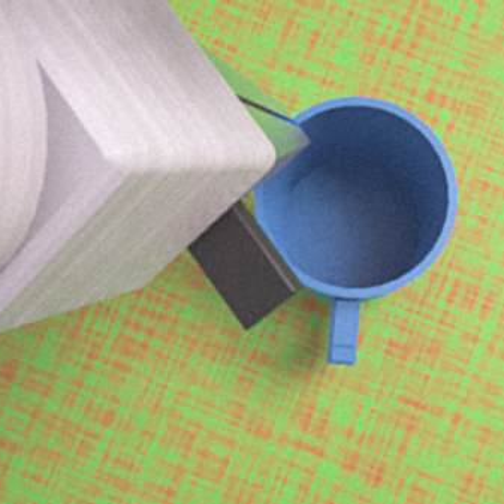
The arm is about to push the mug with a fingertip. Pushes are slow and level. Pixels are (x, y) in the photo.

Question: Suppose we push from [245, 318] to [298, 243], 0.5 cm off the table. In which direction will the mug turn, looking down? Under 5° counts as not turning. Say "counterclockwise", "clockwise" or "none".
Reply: clockwise
